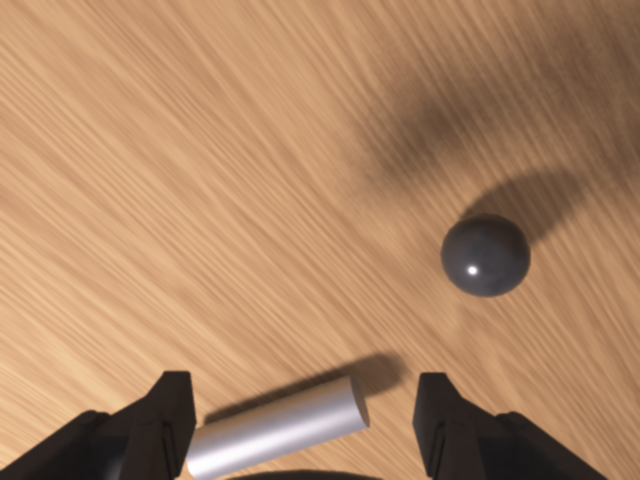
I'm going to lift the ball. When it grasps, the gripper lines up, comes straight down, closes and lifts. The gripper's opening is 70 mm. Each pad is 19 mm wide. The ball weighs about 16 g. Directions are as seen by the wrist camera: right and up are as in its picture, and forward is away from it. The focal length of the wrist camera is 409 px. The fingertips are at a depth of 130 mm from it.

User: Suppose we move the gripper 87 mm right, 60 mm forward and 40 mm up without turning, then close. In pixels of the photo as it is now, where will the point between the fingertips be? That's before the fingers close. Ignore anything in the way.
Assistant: (497, 261)

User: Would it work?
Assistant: Yes

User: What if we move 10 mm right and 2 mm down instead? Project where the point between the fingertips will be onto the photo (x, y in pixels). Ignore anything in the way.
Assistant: (336, 405)

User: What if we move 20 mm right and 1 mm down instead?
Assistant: (369, 402)

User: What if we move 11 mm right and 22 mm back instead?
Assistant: (344, 431)
